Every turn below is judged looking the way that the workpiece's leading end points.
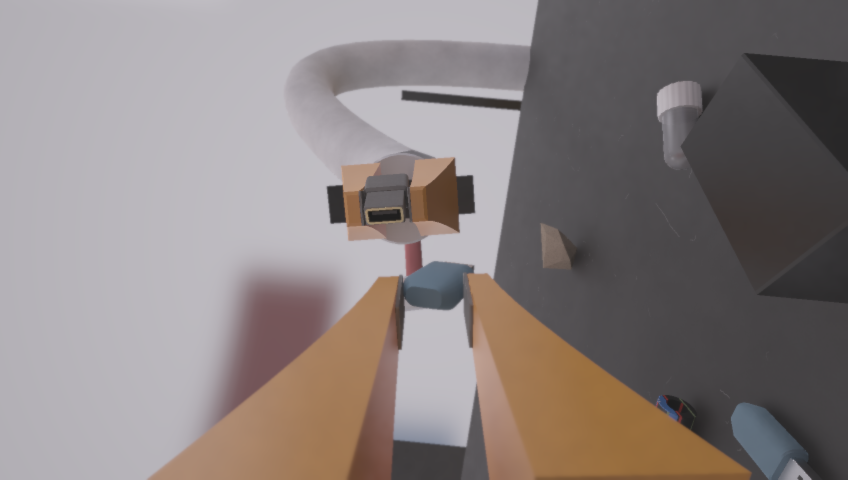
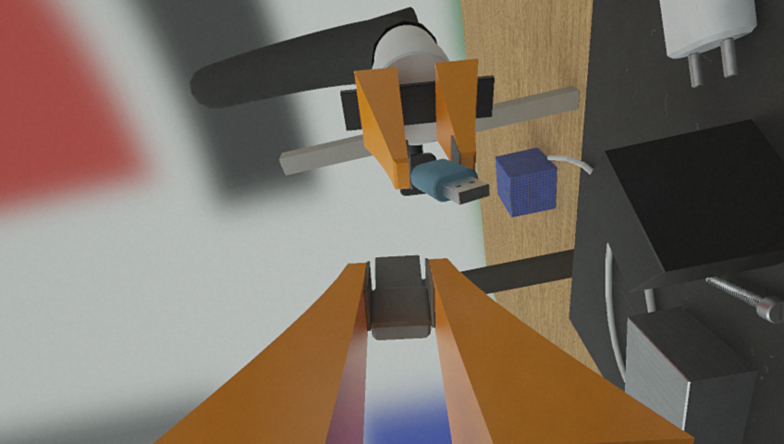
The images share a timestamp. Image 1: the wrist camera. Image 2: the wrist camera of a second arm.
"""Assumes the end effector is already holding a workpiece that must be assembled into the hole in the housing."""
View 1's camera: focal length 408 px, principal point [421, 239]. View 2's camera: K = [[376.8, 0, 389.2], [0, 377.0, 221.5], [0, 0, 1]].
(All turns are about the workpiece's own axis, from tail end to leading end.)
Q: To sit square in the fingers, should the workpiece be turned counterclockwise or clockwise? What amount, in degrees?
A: Counterclockwise, 4 degrees
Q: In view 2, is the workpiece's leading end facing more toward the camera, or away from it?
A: Toward
